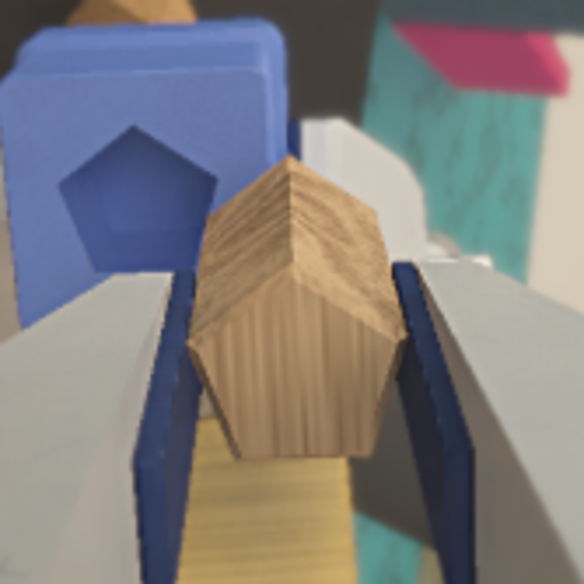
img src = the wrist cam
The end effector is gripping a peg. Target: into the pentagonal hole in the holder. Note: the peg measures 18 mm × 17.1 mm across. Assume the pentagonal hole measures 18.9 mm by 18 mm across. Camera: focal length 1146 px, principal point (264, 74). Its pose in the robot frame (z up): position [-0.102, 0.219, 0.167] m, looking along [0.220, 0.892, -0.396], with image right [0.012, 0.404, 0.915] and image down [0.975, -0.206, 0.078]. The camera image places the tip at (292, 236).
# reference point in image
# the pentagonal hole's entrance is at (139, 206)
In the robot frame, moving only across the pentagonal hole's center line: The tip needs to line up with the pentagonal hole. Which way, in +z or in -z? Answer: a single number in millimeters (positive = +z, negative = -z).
-17
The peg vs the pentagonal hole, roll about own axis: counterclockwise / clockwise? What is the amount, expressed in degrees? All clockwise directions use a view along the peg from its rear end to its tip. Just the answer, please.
0 deg
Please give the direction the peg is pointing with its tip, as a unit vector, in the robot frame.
[0.02, 0.92, -0.40]
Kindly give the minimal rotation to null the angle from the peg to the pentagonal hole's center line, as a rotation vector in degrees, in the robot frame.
[1, 1, 1]
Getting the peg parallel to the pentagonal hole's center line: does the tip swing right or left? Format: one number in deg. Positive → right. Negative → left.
1
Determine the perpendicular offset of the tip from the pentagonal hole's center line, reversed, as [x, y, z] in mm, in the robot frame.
[-0.4, -6.7, -16.5]
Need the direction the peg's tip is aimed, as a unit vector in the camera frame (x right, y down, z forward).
[0.01, -0.20, 0.98]
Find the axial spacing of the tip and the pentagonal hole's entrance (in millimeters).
9
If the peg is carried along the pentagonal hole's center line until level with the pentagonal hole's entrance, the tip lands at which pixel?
(292, 210)
